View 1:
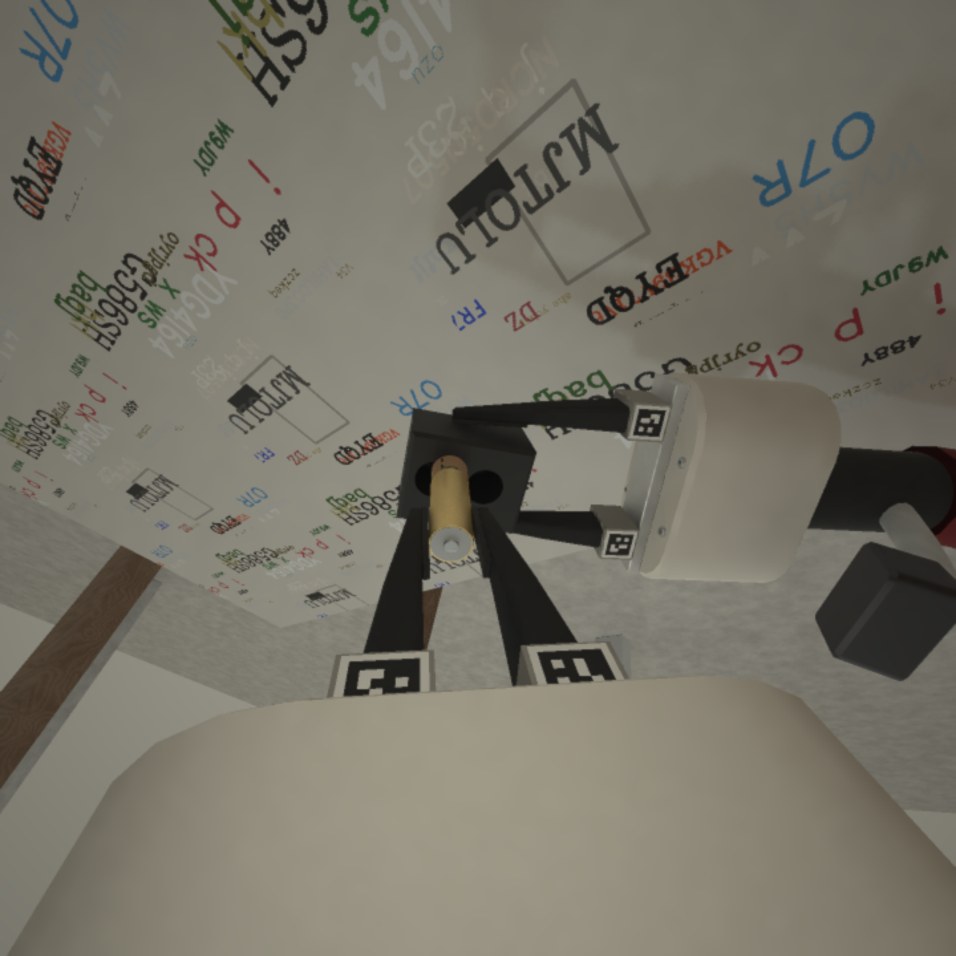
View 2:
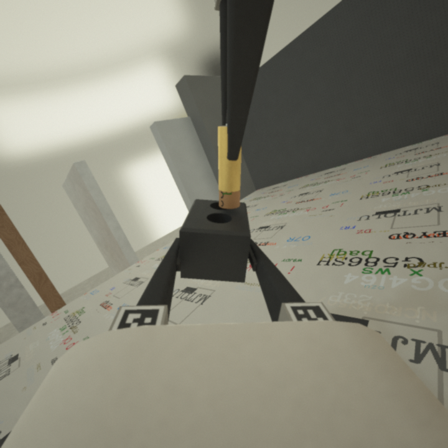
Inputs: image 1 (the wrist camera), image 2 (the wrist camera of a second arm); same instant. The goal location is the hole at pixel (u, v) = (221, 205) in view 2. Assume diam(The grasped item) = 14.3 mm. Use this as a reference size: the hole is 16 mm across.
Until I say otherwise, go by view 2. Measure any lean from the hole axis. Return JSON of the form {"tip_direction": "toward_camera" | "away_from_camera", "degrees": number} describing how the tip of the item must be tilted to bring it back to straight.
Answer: {"tip_direction": "away_from_camera", "degrees": 2}
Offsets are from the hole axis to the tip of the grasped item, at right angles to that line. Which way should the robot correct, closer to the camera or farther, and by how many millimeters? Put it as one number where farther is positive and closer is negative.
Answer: +5 mm
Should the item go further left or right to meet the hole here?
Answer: left
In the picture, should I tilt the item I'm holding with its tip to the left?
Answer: Yes
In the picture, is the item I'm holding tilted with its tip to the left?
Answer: No
